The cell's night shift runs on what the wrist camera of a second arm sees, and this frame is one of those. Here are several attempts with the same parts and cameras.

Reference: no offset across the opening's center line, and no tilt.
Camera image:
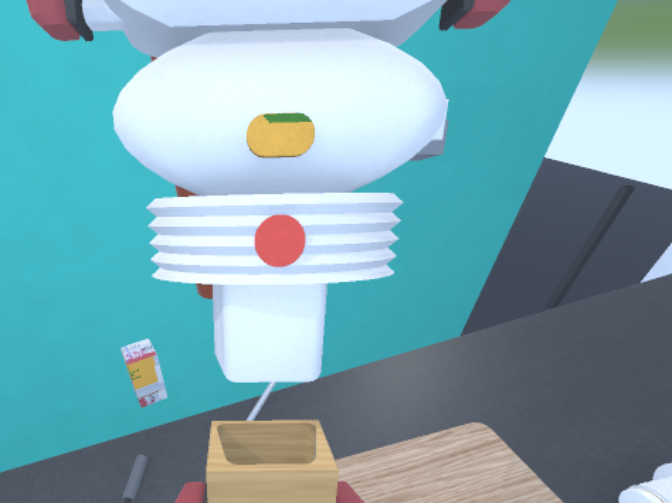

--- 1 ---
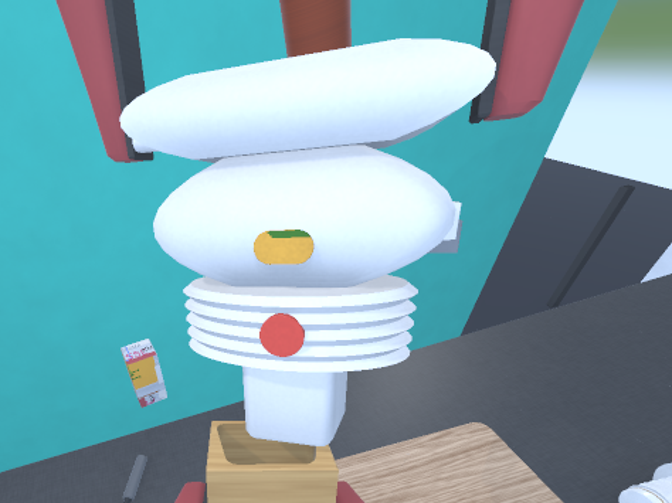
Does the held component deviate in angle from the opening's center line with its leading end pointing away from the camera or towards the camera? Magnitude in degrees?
3° away

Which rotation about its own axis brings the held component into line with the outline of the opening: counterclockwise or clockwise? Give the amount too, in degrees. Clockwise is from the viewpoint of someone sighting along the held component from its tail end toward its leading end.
16° counterclockwise
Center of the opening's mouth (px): (268, 441)

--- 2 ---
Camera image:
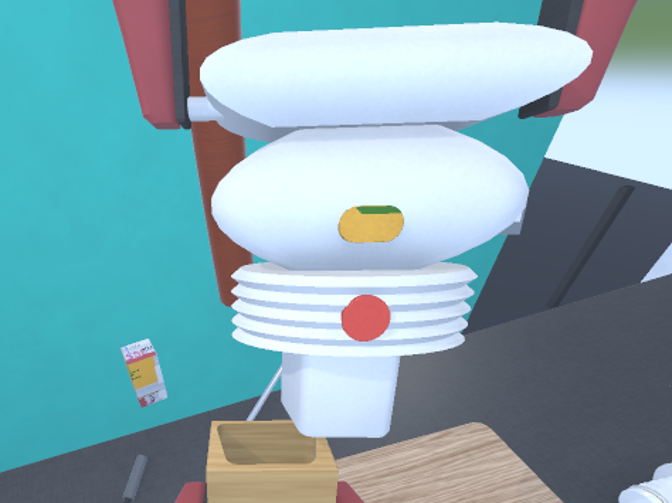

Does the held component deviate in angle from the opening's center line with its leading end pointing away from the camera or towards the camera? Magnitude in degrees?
0°

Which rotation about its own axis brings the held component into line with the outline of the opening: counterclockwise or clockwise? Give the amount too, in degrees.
2° counterclockwise
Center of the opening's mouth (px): (268, 441)

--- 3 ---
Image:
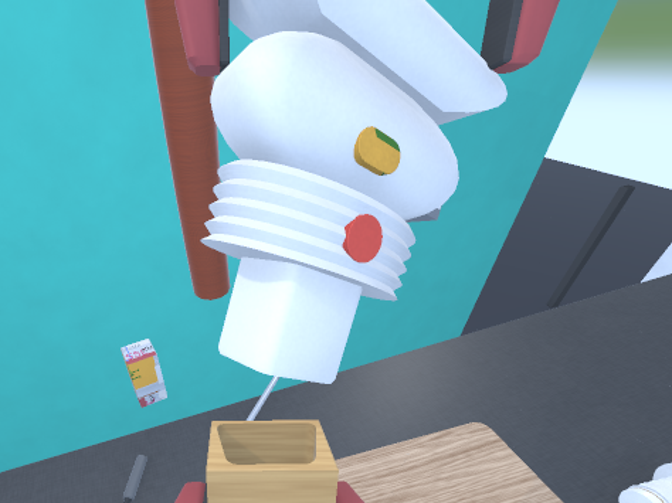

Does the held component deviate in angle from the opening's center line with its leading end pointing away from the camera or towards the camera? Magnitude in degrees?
15° towards

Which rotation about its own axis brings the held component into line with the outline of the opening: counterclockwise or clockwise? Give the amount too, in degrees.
26° clockwise
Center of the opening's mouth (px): (268, 441)

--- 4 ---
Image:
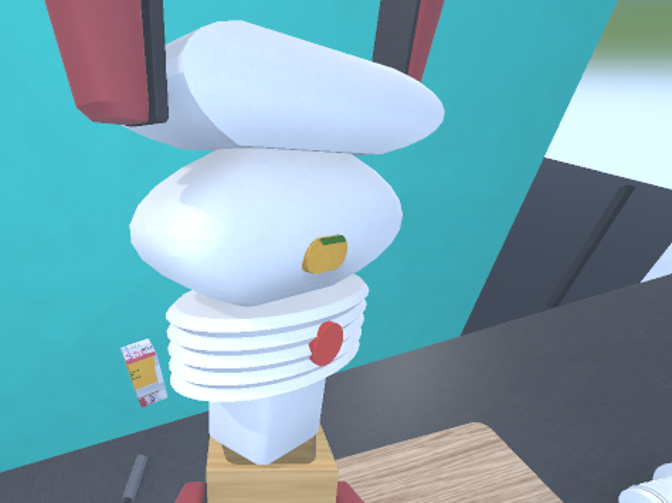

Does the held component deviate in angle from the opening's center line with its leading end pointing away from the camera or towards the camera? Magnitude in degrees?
5° away

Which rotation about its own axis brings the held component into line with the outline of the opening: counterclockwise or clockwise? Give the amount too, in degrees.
39° clockwise
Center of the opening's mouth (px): (268, 441)

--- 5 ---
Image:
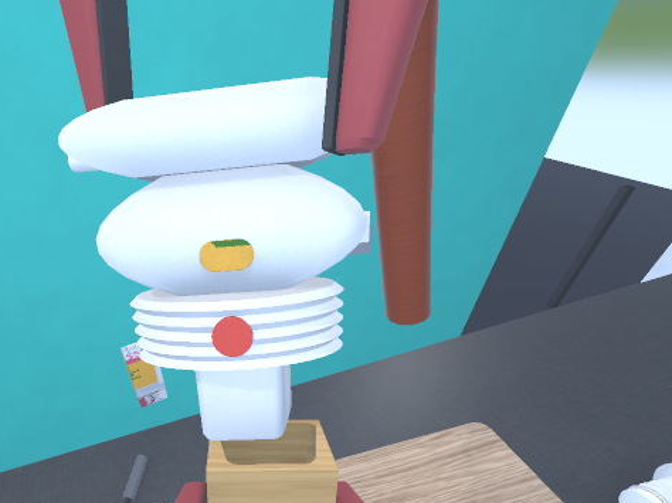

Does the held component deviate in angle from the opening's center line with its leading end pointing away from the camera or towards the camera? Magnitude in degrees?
1° away

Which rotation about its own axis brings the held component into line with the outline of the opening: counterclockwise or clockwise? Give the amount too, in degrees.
4° counterclockwise
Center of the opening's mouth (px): (268, 441)
